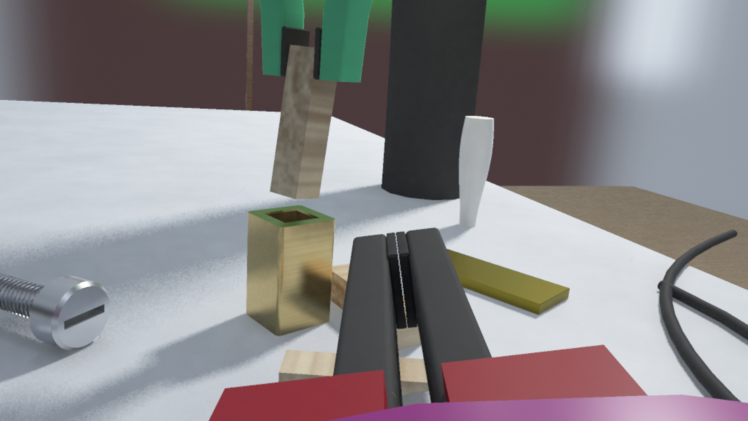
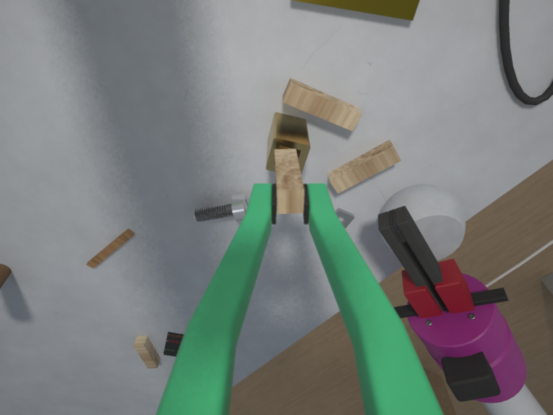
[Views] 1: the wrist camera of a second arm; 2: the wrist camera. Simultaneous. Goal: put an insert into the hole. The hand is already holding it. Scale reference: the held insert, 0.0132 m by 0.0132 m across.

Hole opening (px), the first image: [291, 215]
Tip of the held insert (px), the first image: [294, 195]
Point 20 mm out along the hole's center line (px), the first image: [293, 162]
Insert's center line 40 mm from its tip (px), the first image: [310, 88]
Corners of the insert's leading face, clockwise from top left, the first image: [269, 191], [293, 191], [318, 198], [295, 199]
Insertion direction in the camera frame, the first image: [-0.07, 0.97, 0.24]
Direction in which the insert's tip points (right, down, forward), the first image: [-0.17, 0.97, 0.16]
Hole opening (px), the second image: [287, 158]
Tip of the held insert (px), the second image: [285, 159]
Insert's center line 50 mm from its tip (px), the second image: [289, 198]
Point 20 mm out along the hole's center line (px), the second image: [288, 174]
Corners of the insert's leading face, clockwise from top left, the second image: [274, 149], [295, 149], [295, 168], [274, 168]
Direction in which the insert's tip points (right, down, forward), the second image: [-0.04, -0.50, 0.87]
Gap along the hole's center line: 7 mm
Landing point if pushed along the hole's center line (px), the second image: [285, 153]
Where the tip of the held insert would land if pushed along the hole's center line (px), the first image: [293, 213]
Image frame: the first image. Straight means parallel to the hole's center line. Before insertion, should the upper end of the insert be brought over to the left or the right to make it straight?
left
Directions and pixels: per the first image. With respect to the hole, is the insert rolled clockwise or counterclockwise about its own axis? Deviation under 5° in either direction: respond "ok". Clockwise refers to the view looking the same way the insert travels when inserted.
Counterclockwise
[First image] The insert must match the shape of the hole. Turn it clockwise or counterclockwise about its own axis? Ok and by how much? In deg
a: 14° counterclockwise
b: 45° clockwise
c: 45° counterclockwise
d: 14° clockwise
d
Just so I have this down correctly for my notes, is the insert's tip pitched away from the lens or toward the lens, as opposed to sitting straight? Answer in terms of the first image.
Toward
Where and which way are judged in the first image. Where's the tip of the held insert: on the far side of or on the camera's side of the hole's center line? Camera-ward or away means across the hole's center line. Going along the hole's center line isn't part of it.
Far side
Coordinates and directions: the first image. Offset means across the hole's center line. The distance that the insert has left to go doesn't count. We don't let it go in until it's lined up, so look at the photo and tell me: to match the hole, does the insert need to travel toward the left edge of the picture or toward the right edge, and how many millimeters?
Toward the left edge, 1 mm
